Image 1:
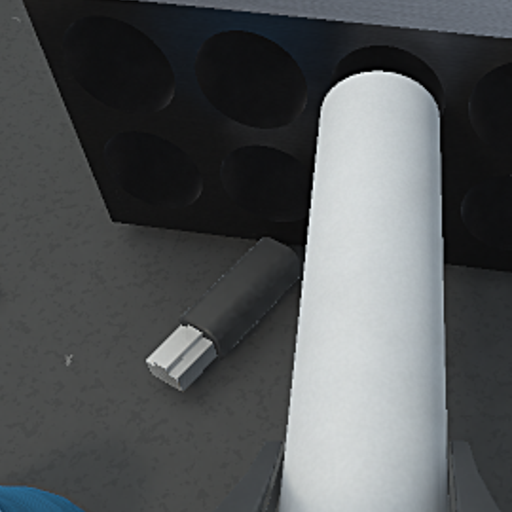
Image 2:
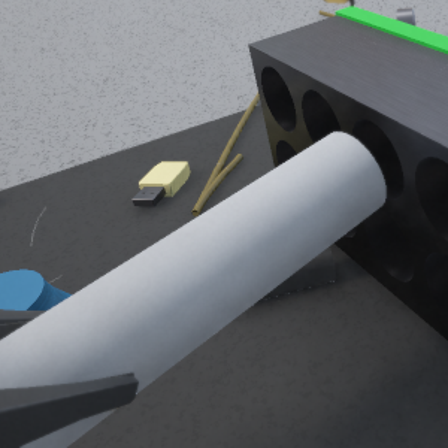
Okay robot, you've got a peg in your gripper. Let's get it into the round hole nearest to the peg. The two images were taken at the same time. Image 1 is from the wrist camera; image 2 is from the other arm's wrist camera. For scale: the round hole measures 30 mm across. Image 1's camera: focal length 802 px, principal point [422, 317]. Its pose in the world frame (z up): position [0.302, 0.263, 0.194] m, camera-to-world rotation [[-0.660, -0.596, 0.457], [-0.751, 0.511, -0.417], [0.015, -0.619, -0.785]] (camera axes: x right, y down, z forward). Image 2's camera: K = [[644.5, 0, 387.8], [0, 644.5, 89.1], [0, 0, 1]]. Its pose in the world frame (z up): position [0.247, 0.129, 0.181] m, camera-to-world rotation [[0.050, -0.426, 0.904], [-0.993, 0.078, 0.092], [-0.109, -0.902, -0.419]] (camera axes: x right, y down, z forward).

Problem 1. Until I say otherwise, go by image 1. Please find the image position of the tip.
[380, 120]
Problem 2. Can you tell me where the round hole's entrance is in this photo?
[387, 97]
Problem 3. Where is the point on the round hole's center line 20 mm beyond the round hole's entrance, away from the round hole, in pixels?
[372, 147]
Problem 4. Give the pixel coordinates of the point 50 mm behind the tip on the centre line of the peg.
[373, 278]
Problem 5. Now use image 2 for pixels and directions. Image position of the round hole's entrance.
[376, 159]
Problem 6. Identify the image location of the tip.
[354, 171]
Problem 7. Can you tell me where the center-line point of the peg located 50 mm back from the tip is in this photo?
[230, 256]
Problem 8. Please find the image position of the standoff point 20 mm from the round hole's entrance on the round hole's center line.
[327, 183]
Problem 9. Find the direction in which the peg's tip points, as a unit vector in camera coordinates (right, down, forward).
[0.68, -0.42, 0.60]
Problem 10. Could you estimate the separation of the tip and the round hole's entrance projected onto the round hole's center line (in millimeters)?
9 mm
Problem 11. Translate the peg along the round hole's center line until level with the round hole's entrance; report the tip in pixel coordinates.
[376, 160]
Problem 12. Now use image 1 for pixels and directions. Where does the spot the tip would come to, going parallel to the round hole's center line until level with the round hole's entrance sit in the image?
[387, 97]
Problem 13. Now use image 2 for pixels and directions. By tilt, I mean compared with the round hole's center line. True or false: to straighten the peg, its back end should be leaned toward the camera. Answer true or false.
false
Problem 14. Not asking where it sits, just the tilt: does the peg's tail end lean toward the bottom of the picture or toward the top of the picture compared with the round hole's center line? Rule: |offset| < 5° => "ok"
Down
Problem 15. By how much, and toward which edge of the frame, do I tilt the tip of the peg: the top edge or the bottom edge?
8° toward the bottom edge
